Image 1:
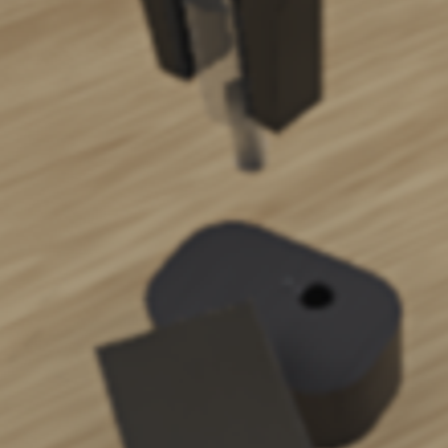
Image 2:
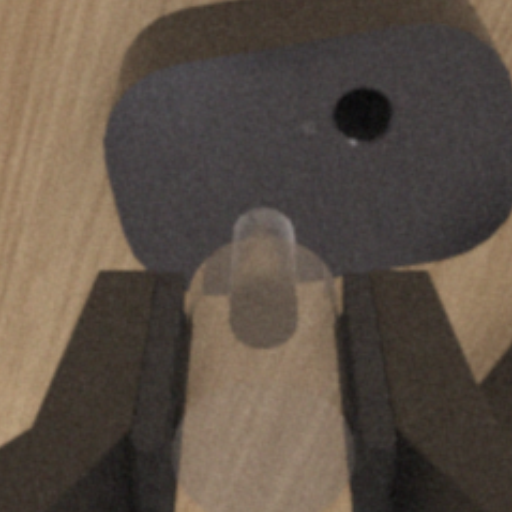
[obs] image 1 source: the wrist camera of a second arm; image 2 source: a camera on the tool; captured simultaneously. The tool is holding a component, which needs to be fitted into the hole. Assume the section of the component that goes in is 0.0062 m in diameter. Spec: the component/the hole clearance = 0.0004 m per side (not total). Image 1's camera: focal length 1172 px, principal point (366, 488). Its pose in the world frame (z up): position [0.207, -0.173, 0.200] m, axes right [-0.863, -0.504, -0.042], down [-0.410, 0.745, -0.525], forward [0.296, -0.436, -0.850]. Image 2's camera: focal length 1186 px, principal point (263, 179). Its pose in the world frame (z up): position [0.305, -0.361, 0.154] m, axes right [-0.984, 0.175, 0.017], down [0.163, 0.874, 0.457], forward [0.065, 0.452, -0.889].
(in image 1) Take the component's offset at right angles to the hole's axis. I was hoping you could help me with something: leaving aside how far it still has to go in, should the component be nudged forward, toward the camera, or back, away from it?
forward
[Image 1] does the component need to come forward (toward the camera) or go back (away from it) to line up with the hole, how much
forward, 9.2 mm
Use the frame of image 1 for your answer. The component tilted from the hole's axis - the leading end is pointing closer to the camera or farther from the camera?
closer
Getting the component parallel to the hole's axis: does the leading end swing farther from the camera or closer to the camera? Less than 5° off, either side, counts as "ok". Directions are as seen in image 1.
ok
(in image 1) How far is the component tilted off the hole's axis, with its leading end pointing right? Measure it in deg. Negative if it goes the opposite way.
-0.9
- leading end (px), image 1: (251, 162)
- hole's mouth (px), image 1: (316, 295)
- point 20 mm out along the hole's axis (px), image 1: (308, 224)
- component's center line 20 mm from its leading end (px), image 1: (238, 70)
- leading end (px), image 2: (263, 234)
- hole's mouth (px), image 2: (363, 116)
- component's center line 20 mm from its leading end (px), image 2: (263, 341)
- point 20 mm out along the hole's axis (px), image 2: (380, 192)
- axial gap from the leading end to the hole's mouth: 28.1 mm
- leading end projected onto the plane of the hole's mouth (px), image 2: (259, 120)
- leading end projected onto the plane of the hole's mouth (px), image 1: (268, 267)
